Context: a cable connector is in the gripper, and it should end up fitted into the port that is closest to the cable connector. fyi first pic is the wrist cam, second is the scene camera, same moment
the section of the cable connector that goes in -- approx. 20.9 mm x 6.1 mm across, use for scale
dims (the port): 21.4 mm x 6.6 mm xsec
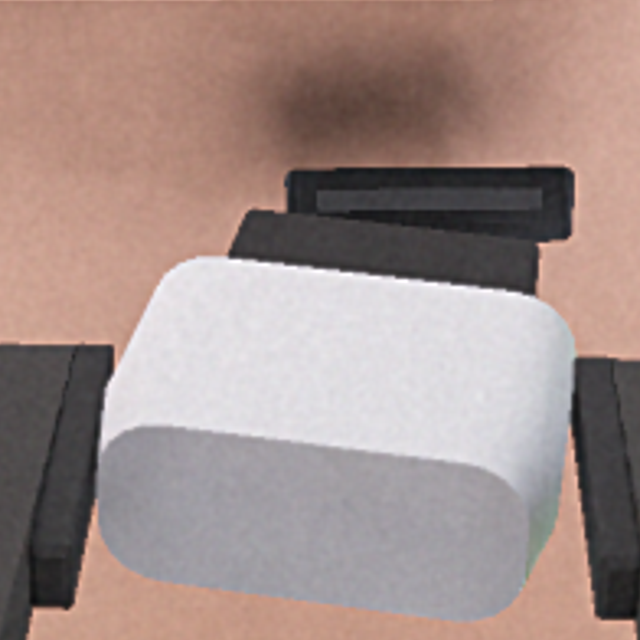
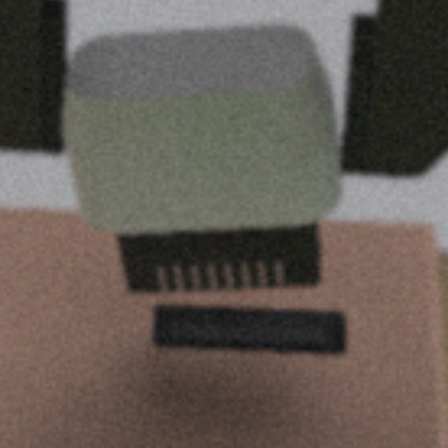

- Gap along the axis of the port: 8.0 mm
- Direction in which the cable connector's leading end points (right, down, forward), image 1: [0.13, -0.35, 0.93]
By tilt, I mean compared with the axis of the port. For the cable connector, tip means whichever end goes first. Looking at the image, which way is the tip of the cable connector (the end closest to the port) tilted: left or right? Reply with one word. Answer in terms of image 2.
right
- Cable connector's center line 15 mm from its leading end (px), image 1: [352, 383]
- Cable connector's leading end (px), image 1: [390, 261]
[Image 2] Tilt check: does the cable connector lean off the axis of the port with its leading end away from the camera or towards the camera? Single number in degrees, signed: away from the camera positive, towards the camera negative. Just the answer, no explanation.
-4
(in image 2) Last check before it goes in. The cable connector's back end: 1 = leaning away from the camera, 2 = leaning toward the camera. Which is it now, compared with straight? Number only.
1
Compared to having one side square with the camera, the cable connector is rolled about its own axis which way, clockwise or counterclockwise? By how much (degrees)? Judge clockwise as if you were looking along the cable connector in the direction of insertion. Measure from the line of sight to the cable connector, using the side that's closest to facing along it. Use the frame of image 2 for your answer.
10 degrees clockwise
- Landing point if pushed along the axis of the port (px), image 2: [222, 322]
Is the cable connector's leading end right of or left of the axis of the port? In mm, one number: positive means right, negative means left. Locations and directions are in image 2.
-3.0
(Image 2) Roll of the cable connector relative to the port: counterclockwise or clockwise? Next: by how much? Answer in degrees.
2 degrees clockwise
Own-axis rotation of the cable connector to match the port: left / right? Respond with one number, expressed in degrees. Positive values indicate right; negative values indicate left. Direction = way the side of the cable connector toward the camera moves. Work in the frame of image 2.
2
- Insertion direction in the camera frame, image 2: [0.01, 0.76, 0.65]
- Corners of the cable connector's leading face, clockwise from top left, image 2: [132, 257], [322, 249], [321, 288], [127, 296]
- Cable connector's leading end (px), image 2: [225, 272]
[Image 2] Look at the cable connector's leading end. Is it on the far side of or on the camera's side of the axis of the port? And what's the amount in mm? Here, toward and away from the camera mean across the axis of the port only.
0.7 mm to the far side
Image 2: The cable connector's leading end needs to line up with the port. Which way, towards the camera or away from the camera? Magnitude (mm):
0.7 mm towards
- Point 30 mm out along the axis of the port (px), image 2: [260, 130]
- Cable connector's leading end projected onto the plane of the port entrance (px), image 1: [390, 197]
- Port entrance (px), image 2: [249, 329]
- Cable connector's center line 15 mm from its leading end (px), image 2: [207, 166]
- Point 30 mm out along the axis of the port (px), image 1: [438, 482]
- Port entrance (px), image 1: [430, 205]
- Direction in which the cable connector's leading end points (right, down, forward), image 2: [0.16, 0.80, 0.58]
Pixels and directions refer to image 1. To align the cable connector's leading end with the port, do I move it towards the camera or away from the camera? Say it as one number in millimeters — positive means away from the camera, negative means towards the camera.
0.8
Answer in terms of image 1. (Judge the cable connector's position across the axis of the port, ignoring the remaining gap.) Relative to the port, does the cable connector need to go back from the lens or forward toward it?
Back from the lens, 0.8 mm.
